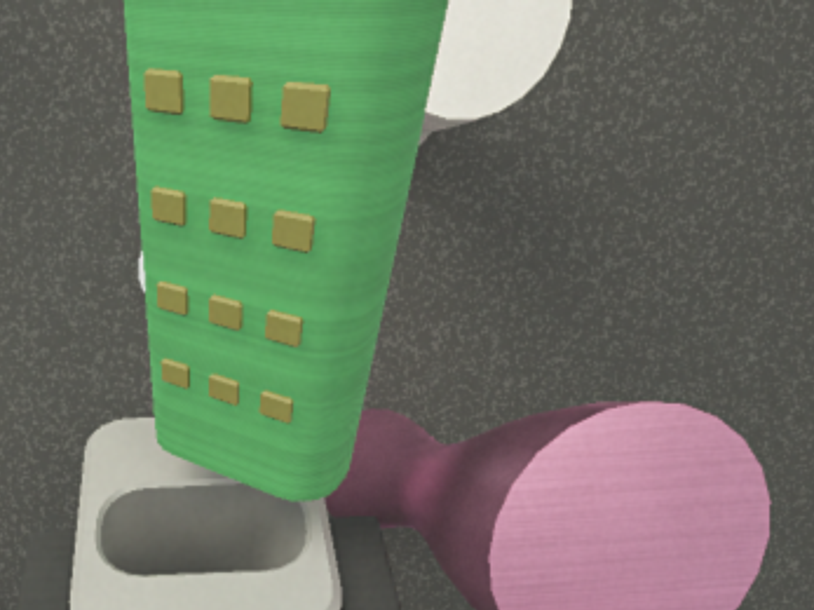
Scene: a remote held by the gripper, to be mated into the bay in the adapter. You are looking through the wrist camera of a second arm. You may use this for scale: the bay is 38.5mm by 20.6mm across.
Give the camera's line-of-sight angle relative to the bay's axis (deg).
37 degrees
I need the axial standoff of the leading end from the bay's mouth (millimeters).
9.3 mm
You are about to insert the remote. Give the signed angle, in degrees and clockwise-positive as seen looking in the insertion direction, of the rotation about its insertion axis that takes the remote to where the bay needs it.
-35°
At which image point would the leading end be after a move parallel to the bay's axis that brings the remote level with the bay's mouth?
[247, 483]
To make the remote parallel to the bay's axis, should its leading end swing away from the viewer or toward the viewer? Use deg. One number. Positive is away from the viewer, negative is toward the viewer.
9
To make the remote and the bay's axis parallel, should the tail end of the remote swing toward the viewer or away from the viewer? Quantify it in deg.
Toward, 9 degrees
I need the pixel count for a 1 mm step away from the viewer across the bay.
4.3
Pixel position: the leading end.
[249, 449]
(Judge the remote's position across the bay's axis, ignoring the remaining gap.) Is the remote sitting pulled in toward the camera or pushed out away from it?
Pushed out away from the camera, 10.1 mm.
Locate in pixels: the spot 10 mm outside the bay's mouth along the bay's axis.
[201, 489]
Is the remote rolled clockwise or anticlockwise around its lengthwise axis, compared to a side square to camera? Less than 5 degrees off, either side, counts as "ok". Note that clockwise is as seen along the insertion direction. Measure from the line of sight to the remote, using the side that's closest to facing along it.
Clockwise
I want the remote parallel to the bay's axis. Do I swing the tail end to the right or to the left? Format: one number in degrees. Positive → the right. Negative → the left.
-1
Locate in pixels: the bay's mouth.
[202, 524]
